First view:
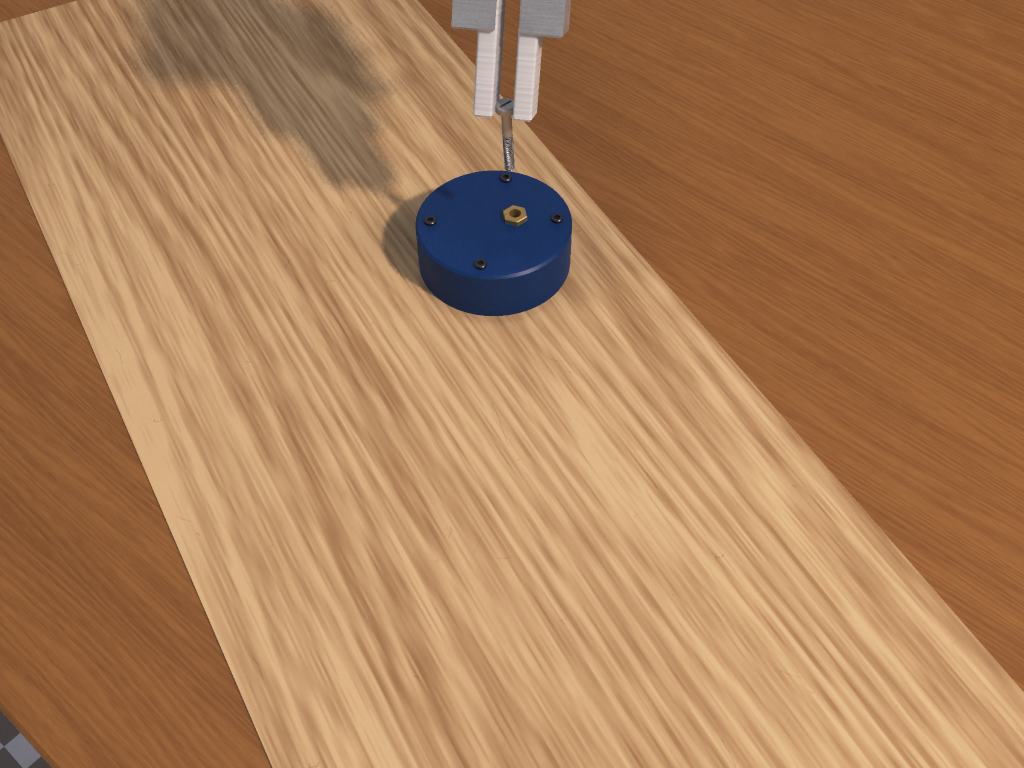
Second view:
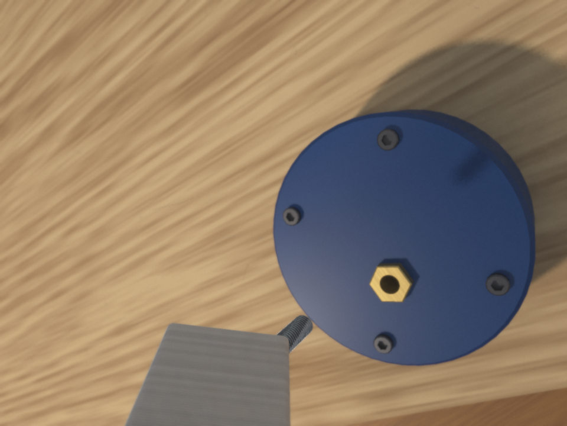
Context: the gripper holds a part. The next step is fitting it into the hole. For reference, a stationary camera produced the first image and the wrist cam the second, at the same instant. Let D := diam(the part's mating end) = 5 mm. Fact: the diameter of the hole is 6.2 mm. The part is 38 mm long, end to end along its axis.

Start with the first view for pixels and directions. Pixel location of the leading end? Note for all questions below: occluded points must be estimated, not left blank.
(509, 168)

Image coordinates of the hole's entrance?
(515, 213)

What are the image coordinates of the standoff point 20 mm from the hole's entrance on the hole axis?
(514, 183)

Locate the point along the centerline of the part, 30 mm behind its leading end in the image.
(506, 117)

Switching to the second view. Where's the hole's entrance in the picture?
(389, 284)

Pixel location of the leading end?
(304, 324)

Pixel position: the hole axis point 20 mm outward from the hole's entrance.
(369, 311)

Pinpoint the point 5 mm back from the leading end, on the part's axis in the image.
(294, 332)

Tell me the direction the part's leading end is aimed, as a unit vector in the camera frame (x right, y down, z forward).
[0.46, -0.18, 0.87]

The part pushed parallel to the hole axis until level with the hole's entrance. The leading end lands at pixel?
(356, 271)

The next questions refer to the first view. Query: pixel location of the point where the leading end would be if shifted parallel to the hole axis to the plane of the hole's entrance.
(510, 227)

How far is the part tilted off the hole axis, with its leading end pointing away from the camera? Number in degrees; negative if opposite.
-0.3

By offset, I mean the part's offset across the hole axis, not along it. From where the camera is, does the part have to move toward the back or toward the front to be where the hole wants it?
back

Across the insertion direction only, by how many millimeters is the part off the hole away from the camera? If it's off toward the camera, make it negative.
-10.5 mm

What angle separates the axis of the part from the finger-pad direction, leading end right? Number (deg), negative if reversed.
2.5

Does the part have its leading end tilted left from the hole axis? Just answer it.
No

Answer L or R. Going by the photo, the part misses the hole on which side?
L

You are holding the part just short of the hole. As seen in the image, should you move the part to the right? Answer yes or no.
Yes

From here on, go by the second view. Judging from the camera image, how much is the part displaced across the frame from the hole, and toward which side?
10.6 mm toward the left

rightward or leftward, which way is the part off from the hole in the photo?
leftward
